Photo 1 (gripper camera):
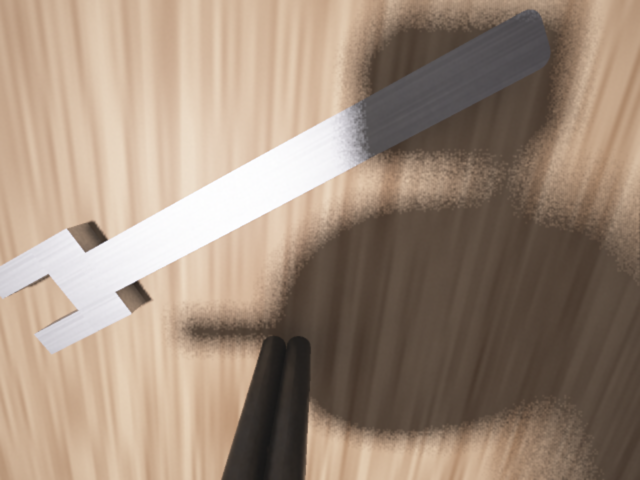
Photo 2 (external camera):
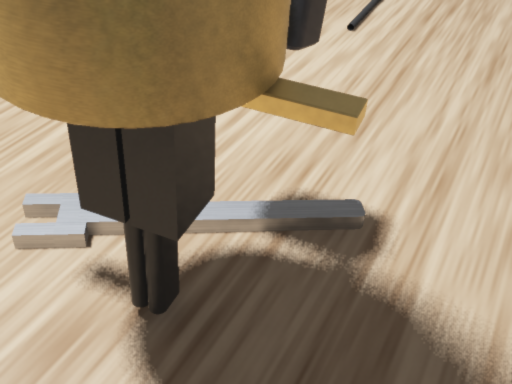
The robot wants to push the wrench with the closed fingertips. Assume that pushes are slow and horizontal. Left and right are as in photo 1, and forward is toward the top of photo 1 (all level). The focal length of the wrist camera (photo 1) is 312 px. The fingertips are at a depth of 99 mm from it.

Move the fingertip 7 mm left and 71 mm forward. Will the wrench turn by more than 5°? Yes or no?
Yes

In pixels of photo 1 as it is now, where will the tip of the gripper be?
(252, 118)
